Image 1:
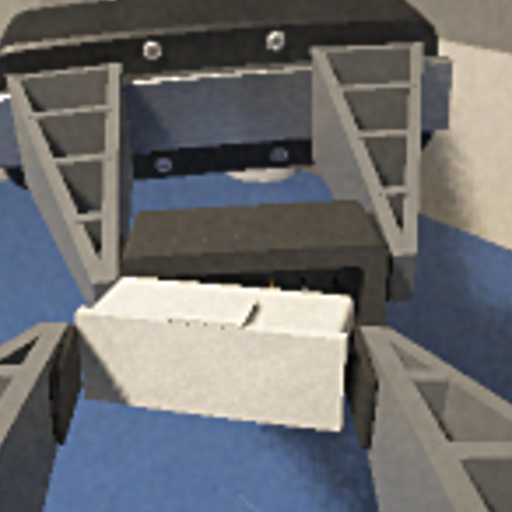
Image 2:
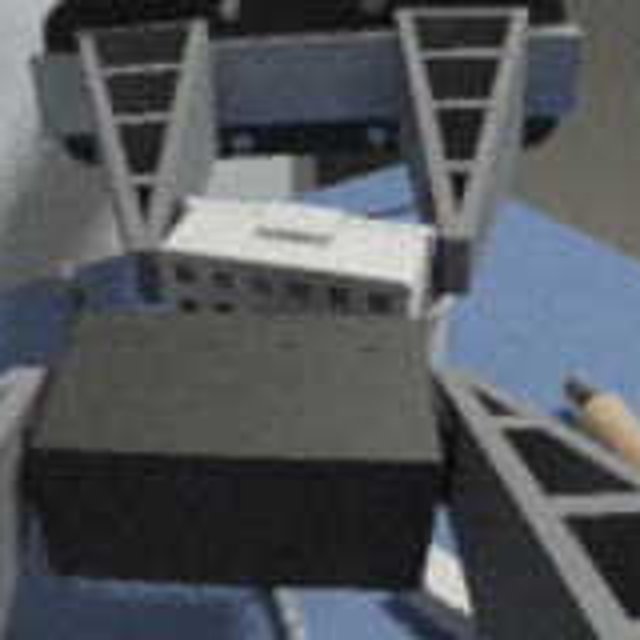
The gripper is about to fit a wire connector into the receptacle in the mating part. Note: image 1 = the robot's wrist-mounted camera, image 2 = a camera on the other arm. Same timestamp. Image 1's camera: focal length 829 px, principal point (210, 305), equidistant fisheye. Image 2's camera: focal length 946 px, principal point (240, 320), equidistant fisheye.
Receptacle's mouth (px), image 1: (256, 310)
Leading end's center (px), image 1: (233, 326)
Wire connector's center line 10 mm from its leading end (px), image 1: (216, 353)
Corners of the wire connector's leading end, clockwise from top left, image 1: (119, 275), (354, 295), (350, 378), (125, 353)
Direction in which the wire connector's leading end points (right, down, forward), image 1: [0.28, -0.39, 0.88]
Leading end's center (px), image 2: (280, 305)
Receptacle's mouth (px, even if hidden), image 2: (247, 380)
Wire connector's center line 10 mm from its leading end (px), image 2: (299, 271)
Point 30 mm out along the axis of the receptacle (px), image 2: (257, 267)
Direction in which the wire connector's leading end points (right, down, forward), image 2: [-0.33, 0.55, -0.77]
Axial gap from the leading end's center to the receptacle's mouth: 1.38 cm
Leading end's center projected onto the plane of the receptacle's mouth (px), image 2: (277, 361)
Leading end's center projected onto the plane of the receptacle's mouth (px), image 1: (232, 293)
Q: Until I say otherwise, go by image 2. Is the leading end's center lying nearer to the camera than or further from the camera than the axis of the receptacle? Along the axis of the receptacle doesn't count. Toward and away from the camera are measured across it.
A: Nearer
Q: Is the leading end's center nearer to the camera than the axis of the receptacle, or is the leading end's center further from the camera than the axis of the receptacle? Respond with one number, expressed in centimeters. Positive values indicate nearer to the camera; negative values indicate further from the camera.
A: 0.37
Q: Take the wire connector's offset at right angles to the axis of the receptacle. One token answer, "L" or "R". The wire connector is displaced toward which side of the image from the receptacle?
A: R
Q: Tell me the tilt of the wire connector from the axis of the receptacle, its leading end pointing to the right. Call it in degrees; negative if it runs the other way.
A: -16
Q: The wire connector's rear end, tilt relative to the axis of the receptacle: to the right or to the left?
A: Right
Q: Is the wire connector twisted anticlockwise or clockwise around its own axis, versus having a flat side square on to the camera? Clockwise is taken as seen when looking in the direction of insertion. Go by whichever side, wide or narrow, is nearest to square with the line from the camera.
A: Clockwise
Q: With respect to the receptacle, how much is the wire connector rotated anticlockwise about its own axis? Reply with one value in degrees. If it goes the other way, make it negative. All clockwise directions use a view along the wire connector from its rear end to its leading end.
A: -2
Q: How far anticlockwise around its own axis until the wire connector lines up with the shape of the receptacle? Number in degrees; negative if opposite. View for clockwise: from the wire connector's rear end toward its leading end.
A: 2
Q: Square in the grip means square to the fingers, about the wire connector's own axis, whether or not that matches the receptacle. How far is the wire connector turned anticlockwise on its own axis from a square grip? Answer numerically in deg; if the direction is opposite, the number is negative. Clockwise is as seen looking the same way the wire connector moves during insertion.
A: 2
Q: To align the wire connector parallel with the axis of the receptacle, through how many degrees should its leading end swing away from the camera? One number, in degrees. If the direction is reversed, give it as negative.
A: -1
